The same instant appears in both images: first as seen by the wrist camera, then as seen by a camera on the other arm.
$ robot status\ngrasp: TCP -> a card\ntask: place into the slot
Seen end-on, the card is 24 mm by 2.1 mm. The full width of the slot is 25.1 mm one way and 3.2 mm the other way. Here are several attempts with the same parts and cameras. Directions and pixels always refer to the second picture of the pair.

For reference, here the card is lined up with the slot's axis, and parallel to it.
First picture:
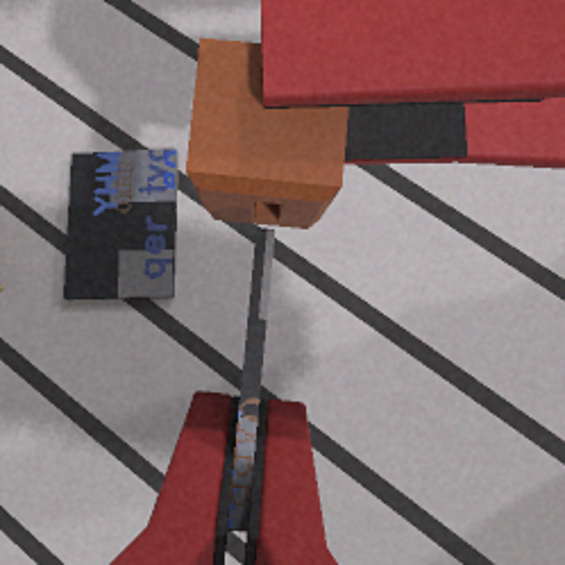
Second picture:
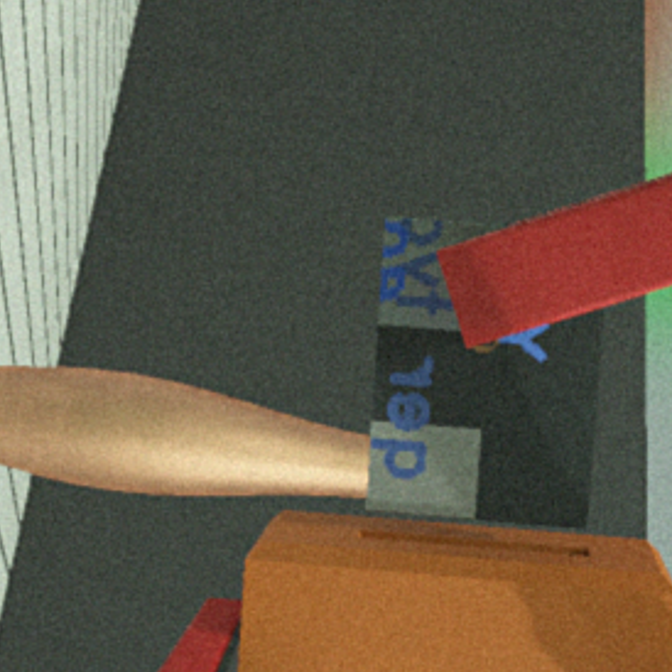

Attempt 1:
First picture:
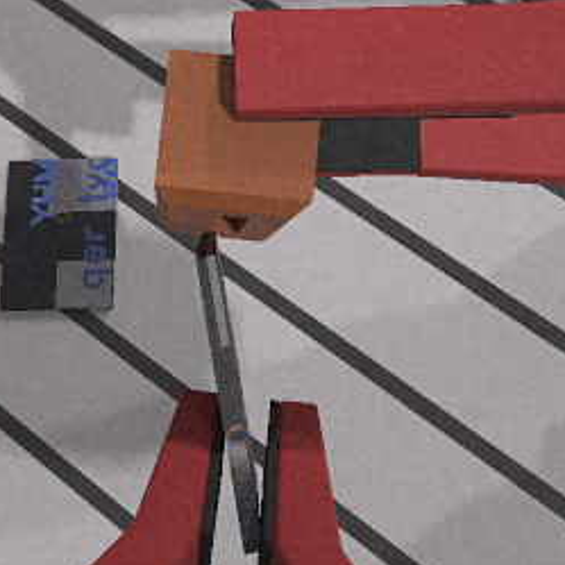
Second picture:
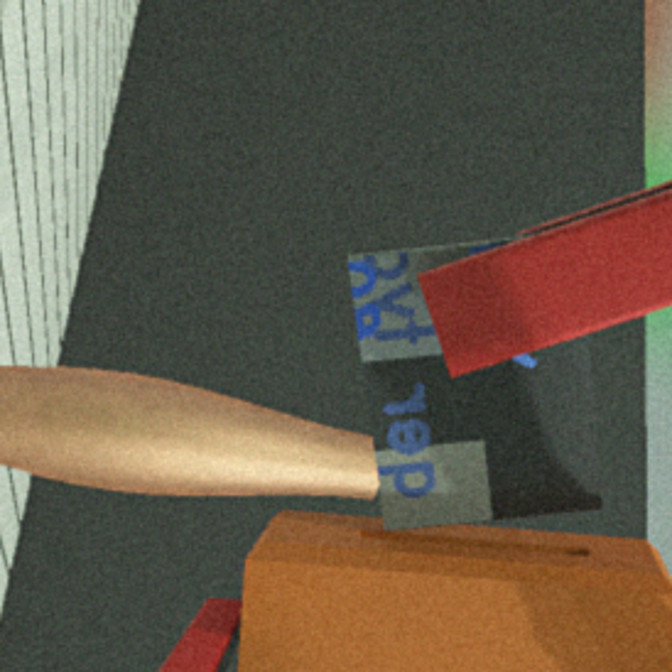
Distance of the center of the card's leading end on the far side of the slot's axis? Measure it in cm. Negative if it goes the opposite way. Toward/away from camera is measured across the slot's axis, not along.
0.25

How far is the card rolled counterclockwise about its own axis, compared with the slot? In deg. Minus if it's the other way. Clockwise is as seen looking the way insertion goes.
3

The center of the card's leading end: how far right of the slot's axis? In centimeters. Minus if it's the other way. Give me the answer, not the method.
0.19

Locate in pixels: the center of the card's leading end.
[493, 516]

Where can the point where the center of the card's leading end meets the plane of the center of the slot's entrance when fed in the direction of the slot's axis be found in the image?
[491, 538]

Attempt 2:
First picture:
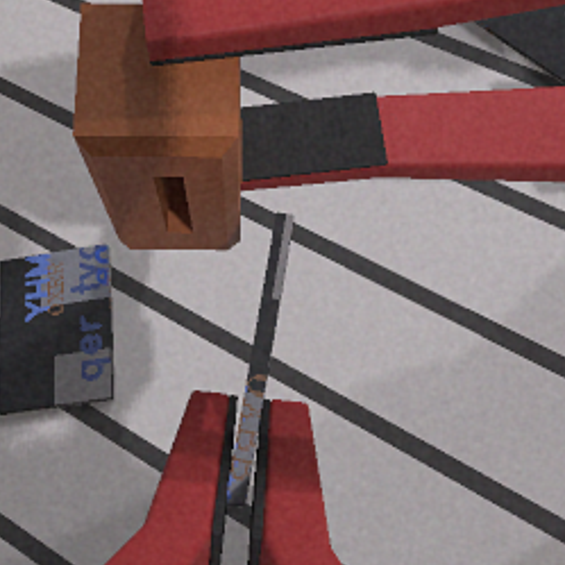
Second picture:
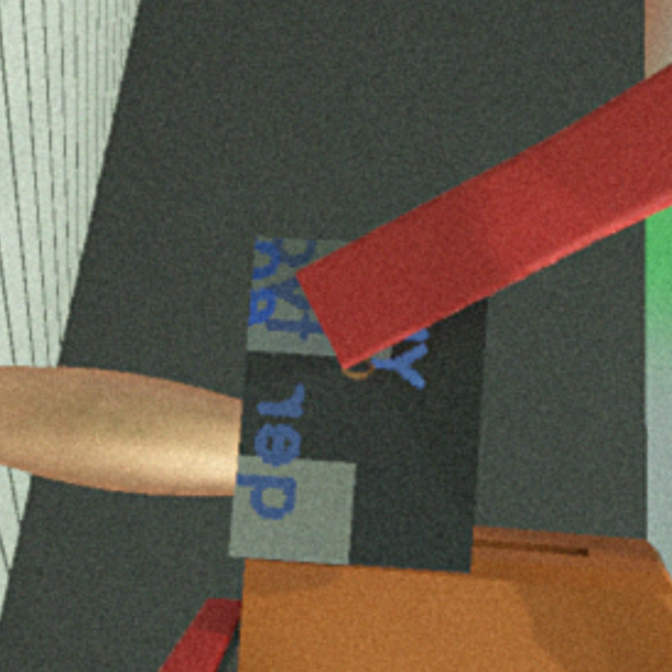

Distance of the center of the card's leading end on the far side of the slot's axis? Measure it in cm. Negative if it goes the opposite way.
-1.22

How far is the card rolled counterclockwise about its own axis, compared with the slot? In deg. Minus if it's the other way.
0

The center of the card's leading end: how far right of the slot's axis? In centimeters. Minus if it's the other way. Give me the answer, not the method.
-1.27

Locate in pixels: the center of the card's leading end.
[350, 563]

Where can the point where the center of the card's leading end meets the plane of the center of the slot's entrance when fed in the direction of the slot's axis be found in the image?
[350, 567]

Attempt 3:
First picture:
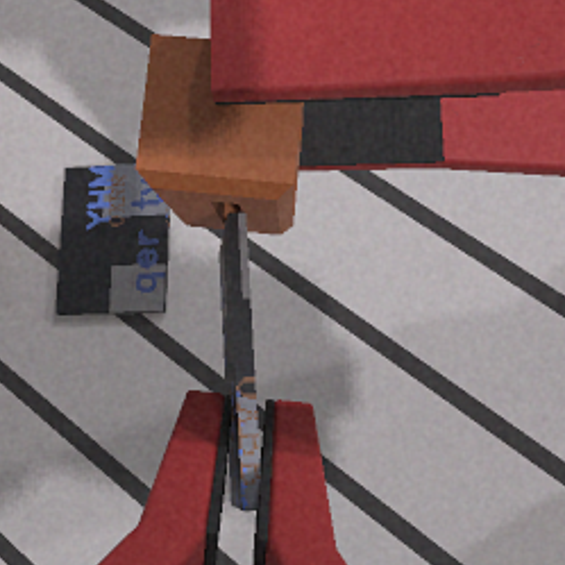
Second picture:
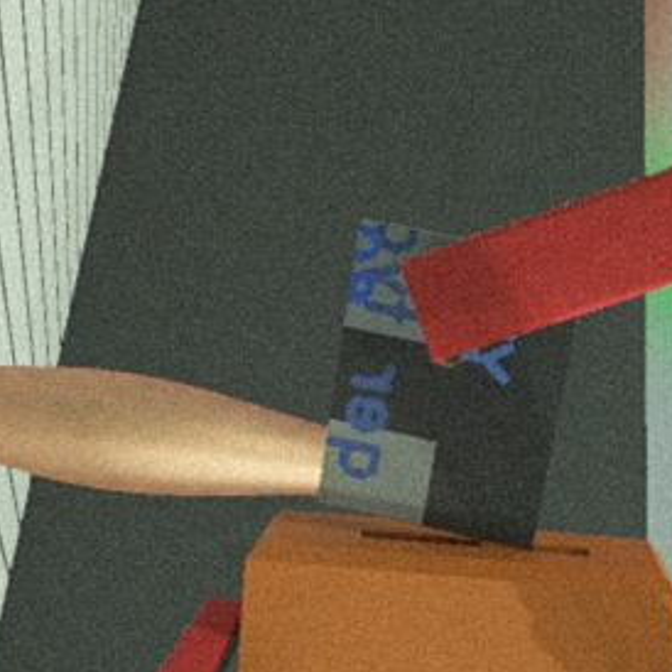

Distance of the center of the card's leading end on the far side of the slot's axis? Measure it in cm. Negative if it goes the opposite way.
0.01

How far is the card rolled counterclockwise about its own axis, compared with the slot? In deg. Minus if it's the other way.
-6

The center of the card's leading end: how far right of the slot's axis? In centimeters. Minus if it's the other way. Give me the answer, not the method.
-0.56

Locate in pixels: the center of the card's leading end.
[424, 523]

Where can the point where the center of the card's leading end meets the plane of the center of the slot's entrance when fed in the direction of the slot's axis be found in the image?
[423, 538]
